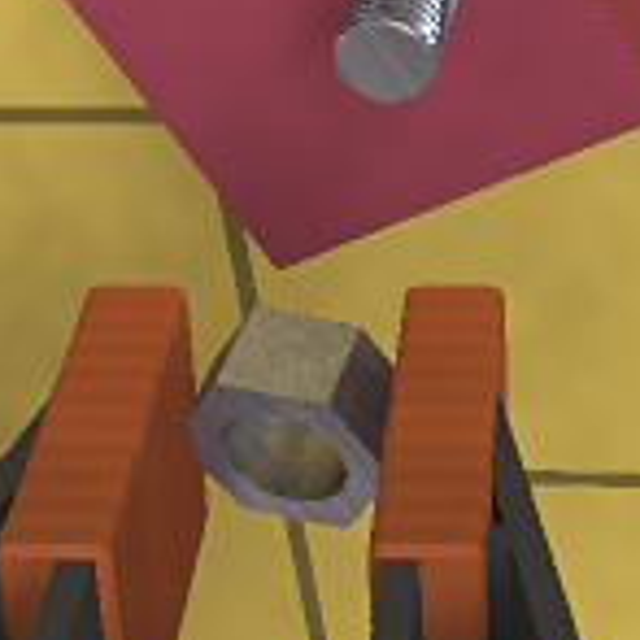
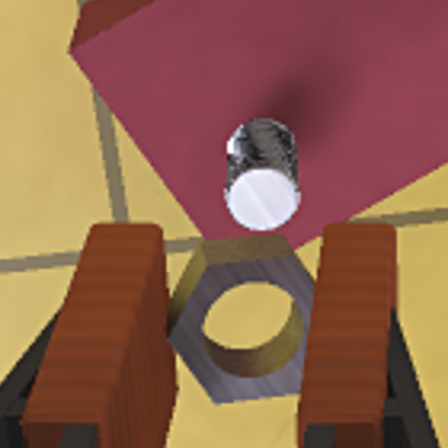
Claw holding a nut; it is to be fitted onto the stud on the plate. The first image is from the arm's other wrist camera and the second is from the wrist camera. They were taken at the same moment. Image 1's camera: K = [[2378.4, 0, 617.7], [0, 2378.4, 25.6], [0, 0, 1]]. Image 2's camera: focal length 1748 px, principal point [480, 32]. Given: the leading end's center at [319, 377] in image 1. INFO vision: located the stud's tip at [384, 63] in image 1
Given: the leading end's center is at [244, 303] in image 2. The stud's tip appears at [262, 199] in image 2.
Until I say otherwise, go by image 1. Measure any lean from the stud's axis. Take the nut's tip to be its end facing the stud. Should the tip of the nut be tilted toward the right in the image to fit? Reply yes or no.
no
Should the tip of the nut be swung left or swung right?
It should be swung left.
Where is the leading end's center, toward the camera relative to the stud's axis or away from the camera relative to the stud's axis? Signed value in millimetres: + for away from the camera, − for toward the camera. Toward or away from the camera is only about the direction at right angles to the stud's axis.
3.8
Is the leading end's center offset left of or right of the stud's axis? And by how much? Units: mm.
right, 2.7 mm
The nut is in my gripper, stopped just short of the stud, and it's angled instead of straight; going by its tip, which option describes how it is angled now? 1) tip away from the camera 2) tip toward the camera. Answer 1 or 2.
2
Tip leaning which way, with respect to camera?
Toward the camera.
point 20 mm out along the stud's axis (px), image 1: [327, 226]
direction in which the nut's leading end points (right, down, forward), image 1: [0.25, -0.65, 0.72]
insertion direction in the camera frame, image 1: [0.11, -0.55, 0.83]
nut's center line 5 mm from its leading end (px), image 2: [251, 323]
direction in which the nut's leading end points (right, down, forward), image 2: [-0.25, -0.20, 0.95]
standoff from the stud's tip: 30.4 mm
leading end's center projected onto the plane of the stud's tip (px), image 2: [247, 163]
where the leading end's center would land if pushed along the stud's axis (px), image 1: [405, 111]
